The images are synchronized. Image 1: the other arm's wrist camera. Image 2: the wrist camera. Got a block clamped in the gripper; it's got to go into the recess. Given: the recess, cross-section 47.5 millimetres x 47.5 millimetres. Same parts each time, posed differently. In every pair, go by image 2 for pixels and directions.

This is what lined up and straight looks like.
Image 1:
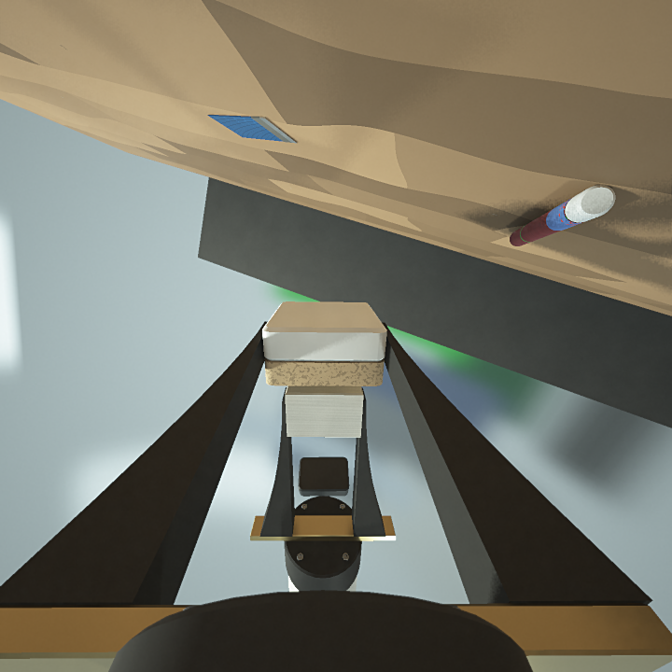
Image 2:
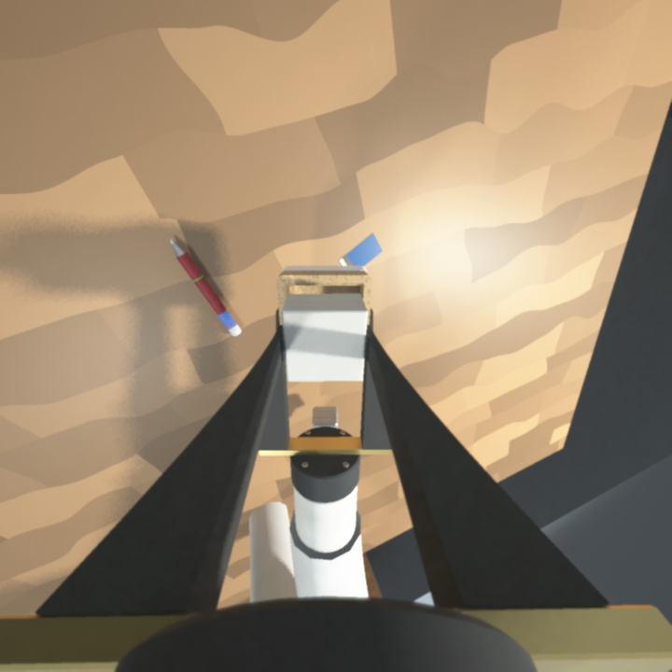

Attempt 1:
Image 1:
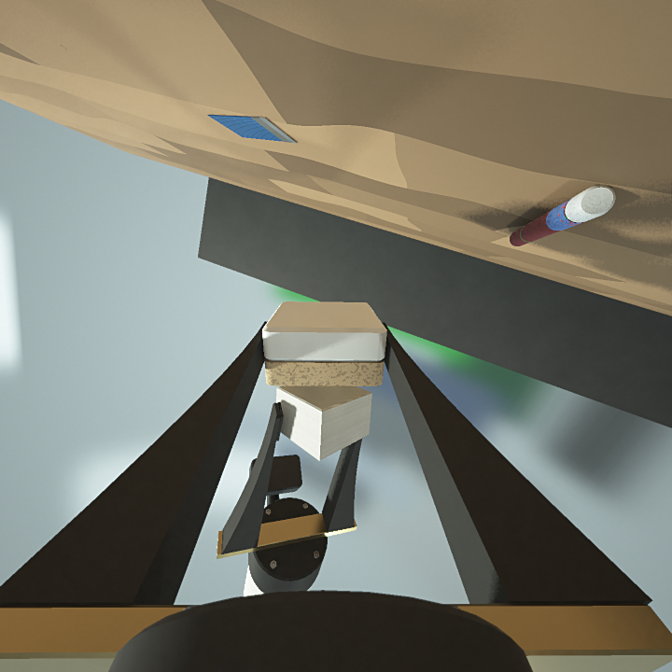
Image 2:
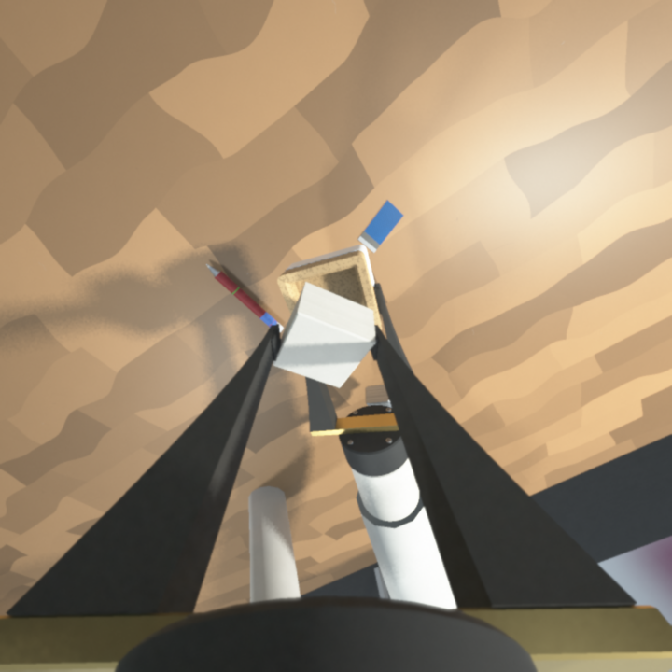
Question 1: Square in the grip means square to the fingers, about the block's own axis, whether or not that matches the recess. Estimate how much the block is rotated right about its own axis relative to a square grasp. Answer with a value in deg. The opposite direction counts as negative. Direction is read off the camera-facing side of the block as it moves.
23.6

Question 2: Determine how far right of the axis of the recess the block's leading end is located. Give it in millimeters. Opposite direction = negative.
0

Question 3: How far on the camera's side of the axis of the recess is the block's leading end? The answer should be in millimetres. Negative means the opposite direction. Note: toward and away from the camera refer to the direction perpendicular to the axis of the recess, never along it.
0
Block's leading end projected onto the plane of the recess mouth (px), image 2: (330, 307)
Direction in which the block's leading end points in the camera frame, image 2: [0.08, -0.66, 0.75]

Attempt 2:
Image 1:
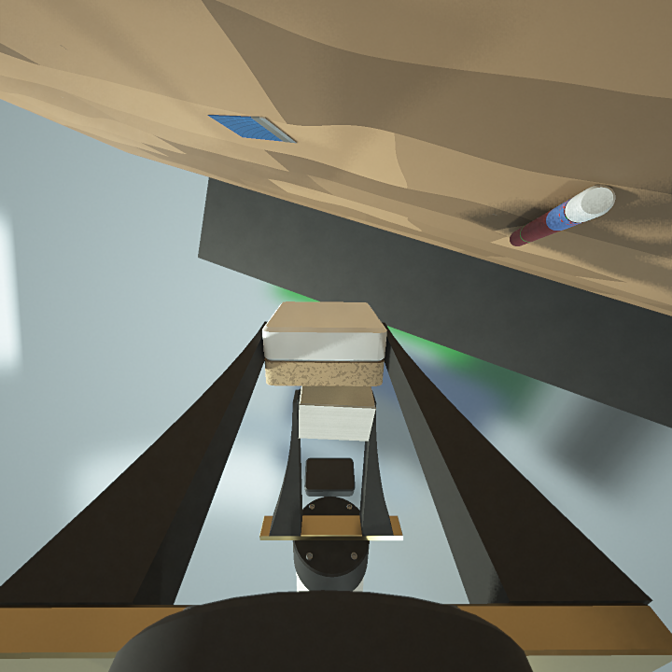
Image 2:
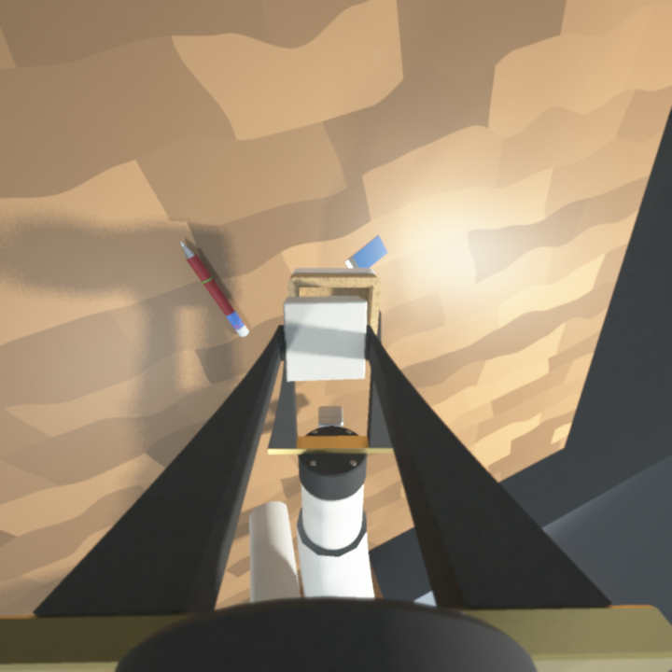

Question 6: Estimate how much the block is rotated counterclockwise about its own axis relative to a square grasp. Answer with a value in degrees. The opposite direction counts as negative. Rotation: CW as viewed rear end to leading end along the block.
0.3

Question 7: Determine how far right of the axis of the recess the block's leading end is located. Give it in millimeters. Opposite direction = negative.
-8

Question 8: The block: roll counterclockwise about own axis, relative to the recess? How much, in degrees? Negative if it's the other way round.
0.0
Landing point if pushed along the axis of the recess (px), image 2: (323, 321)
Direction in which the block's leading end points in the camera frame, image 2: [-0.07, -0.25, 0.97]

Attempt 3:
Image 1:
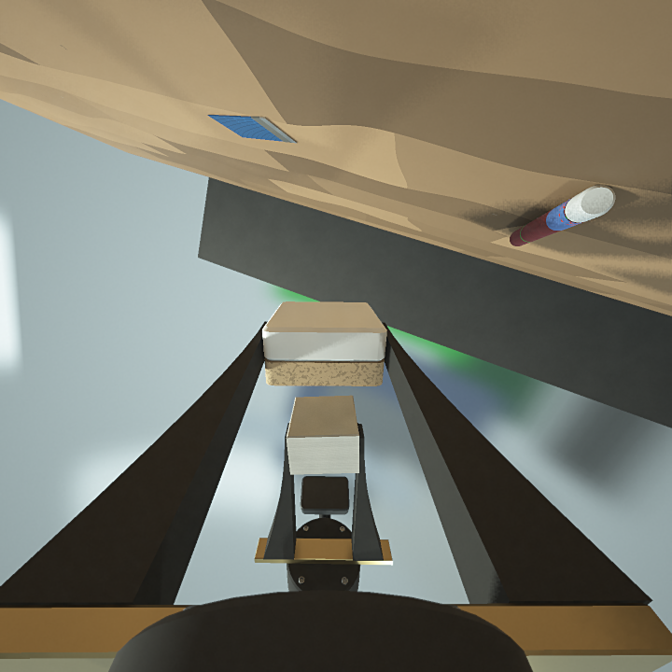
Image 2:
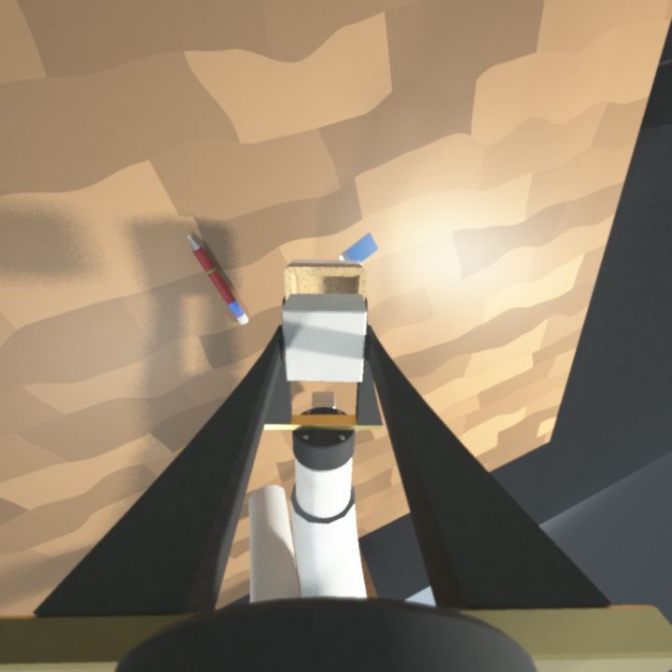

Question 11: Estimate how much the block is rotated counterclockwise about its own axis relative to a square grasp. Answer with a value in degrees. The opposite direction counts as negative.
0.0

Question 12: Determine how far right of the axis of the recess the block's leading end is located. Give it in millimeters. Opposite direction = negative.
1

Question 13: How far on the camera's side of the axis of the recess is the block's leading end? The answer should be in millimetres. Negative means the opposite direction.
1

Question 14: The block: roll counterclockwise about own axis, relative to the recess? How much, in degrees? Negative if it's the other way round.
0.8
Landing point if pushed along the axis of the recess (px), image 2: (325, 305)
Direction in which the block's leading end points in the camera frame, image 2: [0.04, -0.44, 0.90]

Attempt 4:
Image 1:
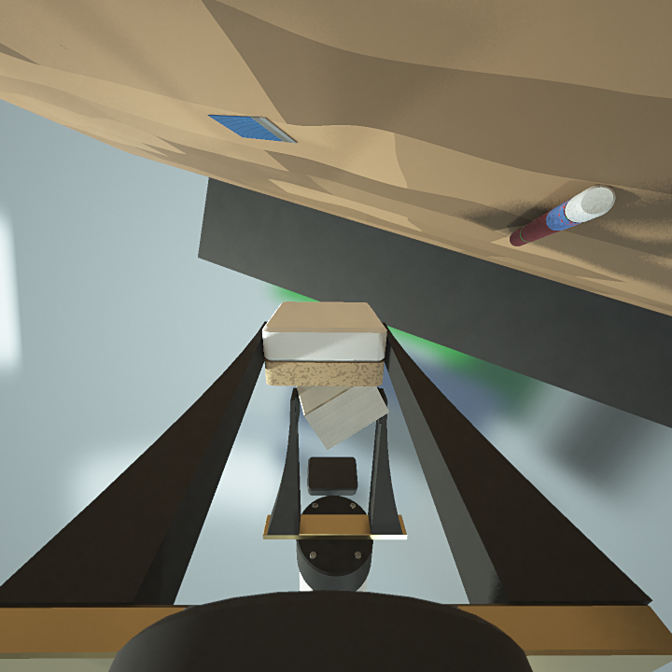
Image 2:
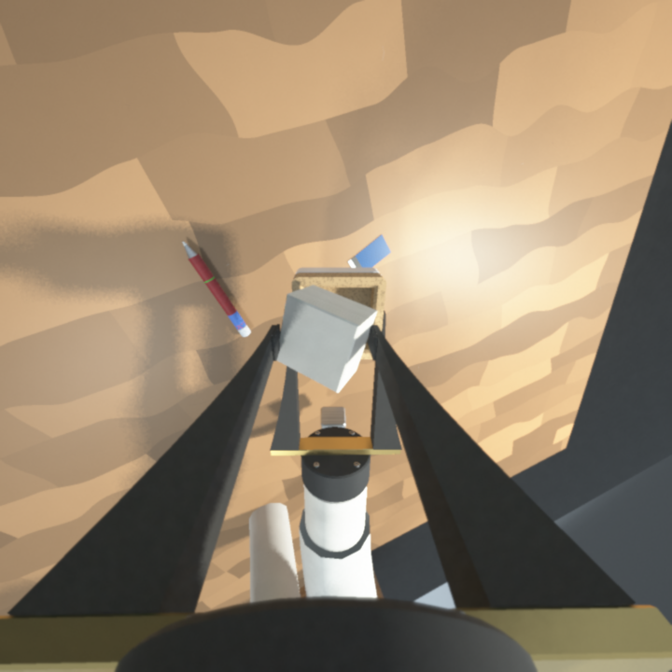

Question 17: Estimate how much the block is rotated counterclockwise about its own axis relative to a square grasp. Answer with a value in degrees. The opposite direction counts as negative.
-14.9

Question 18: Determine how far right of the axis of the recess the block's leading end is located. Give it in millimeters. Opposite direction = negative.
-2

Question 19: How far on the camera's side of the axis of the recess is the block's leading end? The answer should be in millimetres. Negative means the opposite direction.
1

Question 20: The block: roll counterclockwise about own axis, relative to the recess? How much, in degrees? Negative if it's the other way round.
-13.8
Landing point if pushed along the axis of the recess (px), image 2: (334, 320)
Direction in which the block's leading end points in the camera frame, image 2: [0.45, -0.33, 0.83]
